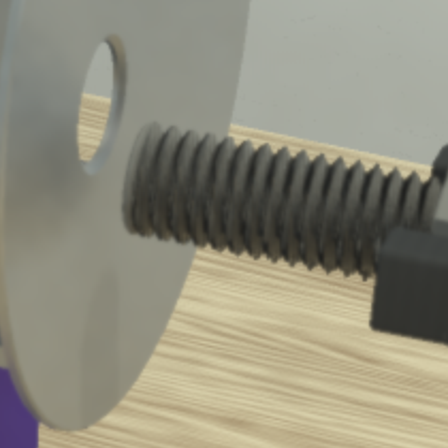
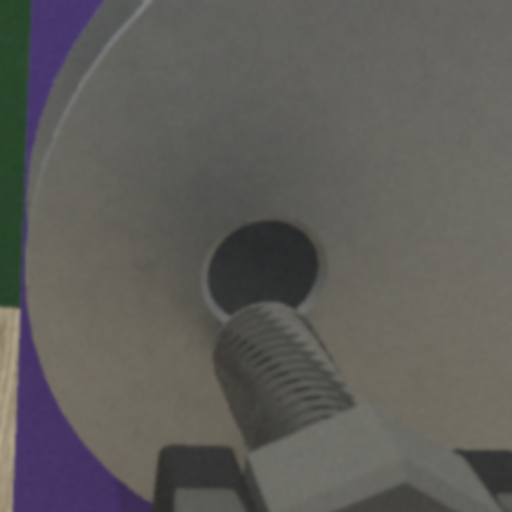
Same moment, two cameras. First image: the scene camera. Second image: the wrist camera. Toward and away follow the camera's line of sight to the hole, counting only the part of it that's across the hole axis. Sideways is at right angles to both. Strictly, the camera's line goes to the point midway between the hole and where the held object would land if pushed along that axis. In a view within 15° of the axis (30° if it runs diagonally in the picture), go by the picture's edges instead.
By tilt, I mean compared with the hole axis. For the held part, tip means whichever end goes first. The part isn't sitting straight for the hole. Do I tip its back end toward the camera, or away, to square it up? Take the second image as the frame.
Toward
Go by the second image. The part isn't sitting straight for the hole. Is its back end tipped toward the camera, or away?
Away
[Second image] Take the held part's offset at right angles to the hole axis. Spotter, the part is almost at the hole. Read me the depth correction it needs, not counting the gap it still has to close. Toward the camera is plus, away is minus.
+8.2 mm
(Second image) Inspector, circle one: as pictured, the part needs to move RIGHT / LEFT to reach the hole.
Right
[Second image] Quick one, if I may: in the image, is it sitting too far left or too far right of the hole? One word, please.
left
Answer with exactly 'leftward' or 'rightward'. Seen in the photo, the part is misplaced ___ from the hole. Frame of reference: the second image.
leftward
